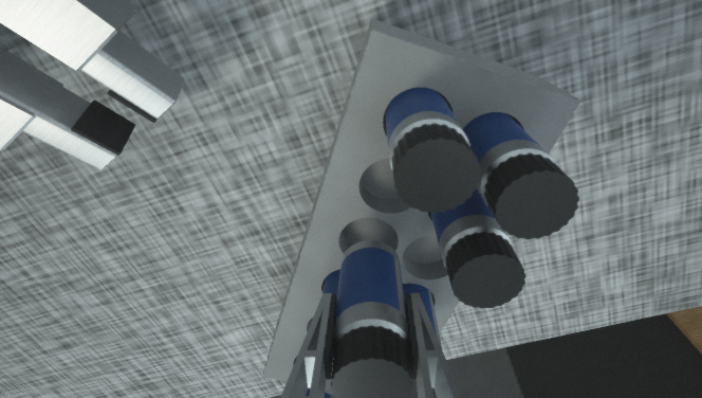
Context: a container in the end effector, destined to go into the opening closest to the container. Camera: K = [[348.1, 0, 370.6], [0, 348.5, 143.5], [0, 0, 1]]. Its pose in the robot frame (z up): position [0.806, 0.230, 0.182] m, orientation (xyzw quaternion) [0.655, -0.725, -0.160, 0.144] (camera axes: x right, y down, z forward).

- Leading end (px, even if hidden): (370, 261)
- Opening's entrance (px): (368, 242)
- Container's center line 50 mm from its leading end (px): (371, 359)
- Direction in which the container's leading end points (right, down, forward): [-0.01, -0.37, 0.93]
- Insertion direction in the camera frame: [0.00, -0.42, 0.91]
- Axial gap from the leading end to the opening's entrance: 11.9 mm
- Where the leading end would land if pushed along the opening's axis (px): (370, 244)
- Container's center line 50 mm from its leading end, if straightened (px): (369, 364)

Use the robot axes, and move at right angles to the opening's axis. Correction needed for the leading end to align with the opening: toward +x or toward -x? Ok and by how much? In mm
+x, 1.9 mm

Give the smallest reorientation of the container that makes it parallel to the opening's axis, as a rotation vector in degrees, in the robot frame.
[-1, -3, 0]

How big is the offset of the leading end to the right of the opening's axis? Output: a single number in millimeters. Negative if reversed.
0.9

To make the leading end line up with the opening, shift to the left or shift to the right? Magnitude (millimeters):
Left, 0.9 mm

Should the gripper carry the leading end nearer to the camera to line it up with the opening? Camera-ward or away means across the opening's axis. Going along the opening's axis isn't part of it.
Yes

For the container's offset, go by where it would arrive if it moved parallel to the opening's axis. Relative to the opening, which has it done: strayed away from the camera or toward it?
away

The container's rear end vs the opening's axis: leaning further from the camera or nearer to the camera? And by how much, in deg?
Nearer, 3°

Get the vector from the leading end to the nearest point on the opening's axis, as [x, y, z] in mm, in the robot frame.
[1.9, 0.7, 0.0]

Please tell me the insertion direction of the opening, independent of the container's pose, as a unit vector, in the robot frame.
[0.00, 0.00, -1.00]
